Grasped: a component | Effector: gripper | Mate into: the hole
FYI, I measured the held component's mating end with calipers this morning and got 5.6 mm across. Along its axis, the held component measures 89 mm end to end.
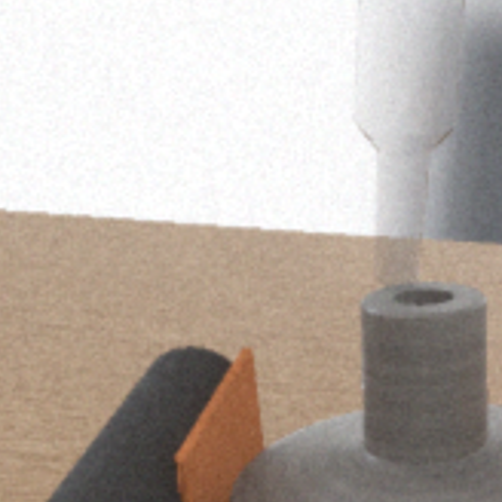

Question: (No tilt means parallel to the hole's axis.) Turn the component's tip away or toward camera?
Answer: toward
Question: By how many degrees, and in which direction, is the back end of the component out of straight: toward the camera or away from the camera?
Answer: 8°, toward the camera
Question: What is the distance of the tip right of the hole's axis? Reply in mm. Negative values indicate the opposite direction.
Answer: -3
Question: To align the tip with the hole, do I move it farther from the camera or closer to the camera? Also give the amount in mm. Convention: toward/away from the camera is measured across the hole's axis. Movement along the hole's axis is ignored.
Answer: 5 mm closer
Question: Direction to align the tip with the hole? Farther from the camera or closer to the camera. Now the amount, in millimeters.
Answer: 5 mm closer
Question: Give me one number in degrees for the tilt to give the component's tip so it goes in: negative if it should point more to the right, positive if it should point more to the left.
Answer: -4°
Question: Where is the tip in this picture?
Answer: (396, 279)
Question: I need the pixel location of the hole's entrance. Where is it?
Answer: (424, 296)
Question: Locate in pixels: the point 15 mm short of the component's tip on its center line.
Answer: (404, 141)
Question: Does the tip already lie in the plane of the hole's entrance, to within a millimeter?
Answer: yes
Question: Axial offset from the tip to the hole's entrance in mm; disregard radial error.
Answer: 1 mm
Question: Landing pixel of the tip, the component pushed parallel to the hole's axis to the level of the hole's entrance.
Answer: (396, 285)
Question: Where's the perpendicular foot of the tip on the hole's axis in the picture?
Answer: (423, 290)
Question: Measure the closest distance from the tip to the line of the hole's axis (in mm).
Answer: 6
